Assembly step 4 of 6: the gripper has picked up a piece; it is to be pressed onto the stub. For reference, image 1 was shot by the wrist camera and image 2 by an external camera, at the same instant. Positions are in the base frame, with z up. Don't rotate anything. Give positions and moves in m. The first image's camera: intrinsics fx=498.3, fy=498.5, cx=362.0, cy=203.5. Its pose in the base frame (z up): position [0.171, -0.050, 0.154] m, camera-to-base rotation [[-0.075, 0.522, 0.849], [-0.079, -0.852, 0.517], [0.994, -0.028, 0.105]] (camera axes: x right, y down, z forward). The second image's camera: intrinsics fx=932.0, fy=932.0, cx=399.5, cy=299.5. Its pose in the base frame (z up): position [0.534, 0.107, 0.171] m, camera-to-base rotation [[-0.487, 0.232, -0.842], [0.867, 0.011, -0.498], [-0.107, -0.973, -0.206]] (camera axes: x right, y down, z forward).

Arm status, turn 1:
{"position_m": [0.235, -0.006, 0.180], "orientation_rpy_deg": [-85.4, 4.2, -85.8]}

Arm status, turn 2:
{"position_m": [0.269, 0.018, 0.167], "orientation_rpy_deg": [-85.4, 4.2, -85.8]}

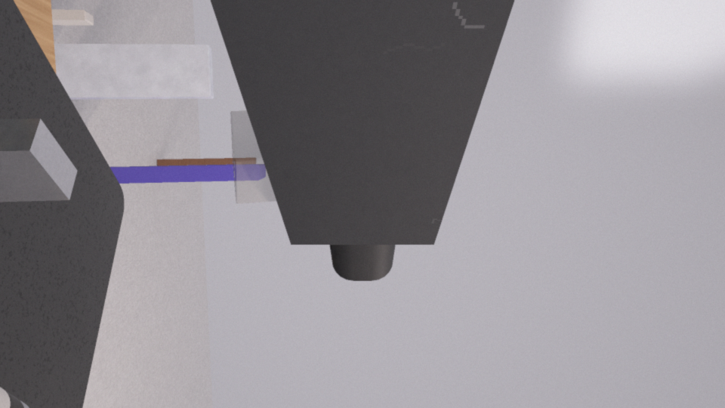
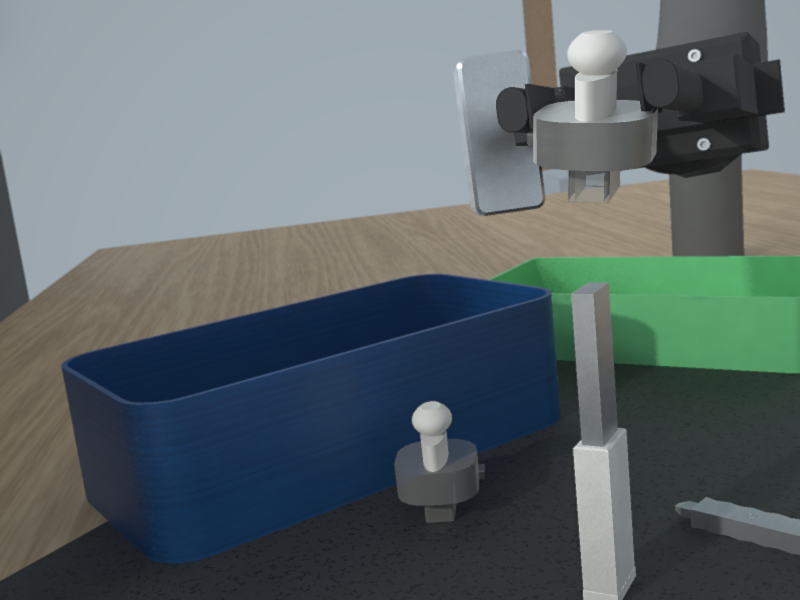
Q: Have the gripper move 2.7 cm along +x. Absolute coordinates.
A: [0.296, 0.018, 0.167]

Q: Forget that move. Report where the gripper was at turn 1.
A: [0.235, -0.006, 0.180]

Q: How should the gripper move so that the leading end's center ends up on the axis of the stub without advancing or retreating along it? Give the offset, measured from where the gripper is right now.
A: [-0.009, -0.006, 0.000]
